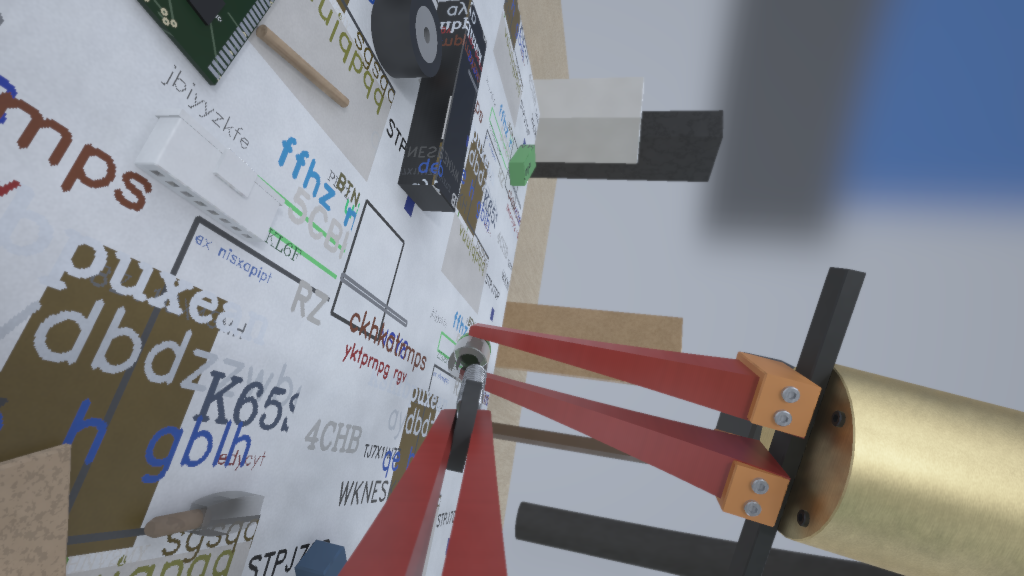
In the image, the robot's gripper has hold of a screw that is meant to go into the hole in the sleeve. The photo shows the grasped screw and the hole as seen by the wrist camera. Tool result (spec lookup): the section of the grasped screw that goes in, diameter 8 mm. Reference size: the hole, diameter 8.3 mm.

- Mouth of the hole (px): (467, 365)
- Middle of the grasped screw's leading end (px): (475, 373)
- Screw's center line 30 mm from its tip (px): (464, 424)
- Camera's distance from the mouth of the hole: 16.5 cm
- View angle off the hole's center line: 18.8°
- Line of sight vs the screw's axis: 29.4°
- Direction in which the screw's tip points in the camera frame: [0.03, -0.31, 0.95]
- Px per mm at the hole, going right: 2.8
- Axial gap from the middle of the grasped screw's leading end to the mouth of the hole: 0.8 mm
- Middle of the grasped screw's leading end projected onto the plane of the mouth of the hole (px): (475, 373)
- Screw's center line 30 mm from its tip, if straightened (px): (465, 407)

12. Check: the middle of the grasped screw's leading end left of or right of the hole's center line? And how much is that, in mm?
Right, 3.6 mm

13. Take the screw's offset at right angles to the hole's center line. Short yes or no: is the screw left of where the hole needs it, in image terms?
No

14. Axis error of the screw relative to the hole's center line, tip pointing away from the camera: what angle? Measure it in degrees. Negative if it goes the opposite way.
-9.8

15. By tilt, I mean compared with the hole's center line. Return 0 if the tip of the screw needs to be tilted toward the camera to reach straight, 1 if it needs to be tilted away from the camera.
1

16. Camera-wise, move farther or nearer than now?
Nearer

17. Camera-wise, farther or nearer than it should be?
Farther
